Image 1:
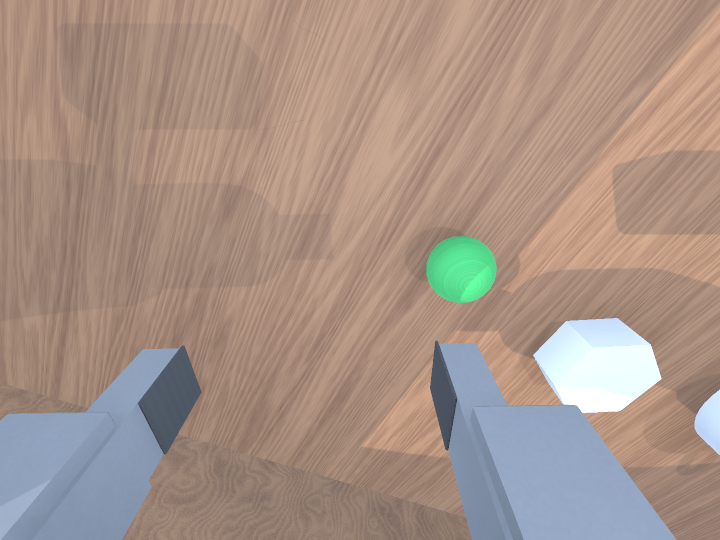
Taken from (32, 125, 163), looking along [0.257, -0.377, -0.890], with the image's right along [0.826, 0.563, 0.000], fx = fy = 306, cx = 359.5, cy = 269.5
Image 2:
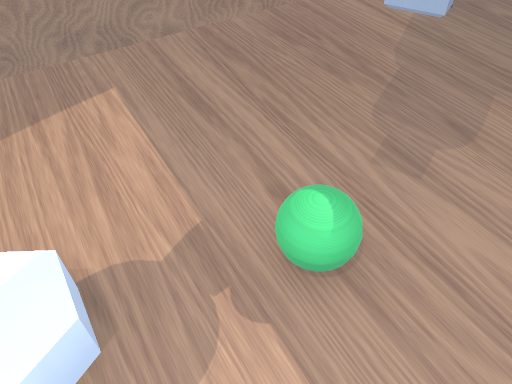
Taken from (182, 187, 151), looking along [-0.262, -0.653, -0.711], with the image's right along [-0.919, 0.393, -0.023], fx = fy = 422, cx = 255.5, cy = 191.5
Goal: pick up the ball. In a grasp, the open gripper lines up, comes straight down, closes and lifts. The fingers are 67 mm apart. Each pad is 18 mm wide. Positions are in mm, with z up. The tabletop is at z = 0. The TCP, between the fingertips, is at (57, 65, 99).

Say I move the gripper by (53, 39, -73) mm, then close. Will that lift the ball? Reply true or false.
false

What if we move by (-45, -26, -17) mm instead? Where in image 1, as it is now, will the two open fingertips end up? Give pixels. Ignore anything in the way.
(57, 323) and (262, 319)

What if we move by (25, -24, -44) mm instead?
(273, 353) and (419, 350)
